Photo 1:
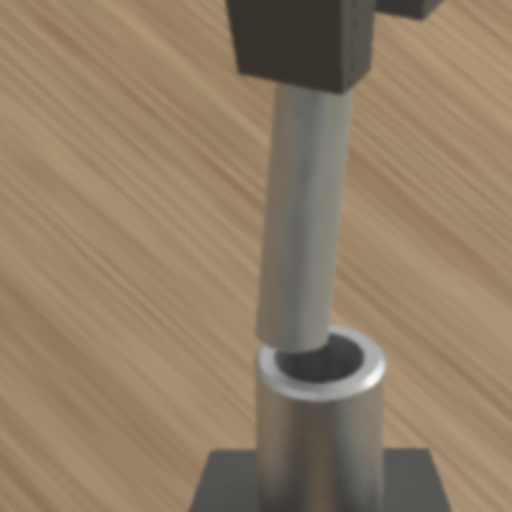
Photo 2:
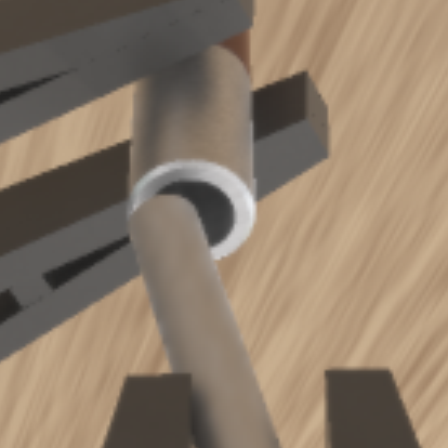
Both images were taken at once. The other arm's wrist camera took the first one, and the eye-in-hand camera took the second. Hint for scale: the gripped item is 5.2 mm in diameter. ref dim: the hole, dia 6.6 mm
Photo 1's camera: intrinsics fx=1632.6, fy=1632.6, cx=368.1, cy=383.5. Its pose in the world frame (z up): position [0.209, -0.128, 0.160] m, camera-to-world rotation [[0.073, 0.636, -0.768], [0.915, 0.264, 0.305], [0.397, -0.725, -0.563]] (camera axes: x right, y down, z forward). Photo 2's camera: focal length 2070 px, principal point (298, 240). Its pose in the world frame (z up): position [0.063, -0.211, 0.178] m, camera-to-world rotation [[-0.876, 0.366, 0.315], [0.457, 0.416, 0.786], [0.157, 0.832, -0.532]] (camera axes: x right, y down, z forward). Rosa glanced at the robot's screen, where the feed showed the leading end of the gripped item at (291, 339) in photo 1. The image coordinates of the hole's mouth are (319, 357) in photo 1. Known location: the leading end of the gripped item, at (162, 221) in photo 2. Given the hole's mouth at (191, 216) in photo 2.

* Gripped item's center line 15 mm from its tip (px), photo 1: (309, 132)
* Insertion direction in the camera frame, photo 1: [-0.01, 0.81, 0.58]
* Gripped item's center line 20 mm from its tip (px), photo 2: (220, 396)
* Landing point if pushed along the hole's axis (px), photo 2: (163, 203)
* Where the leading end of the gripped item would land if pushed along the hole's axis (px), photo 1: (291, 367)
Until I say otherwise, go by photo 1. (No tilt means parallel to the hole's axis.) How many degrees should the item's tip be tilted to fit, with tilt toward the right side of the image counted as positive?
6°
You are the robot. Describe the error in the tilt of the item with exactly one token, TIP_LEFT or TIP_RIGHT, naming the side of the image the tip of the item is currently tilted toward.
TIP_LEFT
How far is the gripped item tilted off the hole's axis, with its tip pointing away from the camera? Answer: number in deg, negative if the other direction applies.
-11
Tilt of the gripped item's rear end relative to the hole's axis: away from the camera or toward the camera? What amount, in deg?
Away, 11°
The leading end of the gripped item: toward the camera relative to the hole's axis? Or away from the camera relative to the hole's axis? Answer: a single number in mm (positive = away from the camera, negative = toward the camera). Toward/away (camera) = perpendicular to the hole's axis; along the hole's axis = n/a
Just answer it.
-1.2
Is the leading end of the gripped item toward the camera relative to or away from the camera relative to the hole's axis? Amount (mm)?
Toward, 1.2 mm
